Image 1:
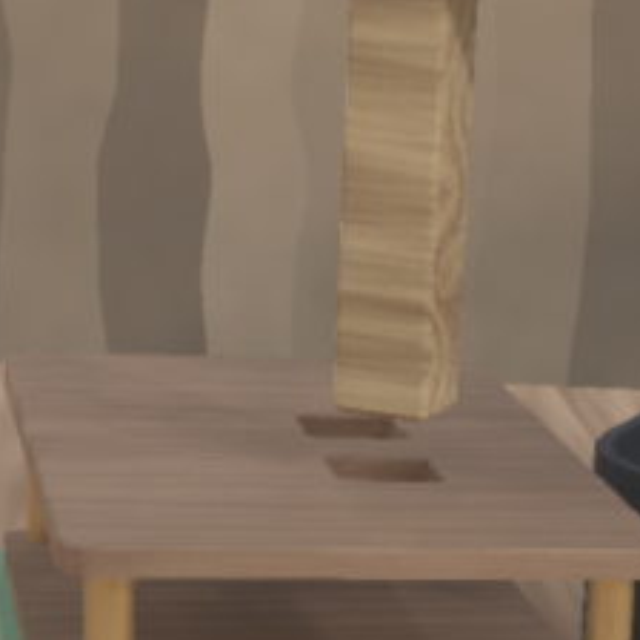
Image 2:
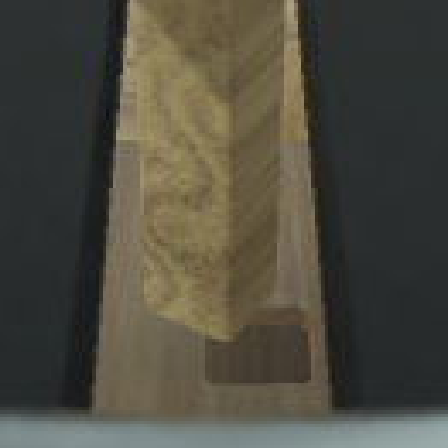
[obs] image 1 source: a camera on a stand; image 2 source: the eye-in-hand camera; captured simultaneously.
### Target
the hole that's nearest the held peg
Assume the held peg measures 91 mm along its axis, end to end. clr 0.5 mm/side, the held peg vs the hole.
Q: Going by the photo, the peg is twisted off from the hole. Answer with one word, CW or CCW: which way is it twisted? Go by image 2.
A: CW

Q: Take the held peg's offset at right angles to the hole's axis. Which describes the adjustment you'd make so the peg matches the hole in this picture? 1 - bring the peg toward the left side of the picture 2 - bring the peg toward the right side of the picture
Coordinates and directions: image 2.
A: 2

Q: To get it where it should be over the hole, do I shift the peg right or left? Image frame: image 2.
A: right

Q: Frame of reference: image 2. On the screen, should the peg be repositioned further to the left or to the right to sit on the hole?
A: It should be repositioned further to the right.
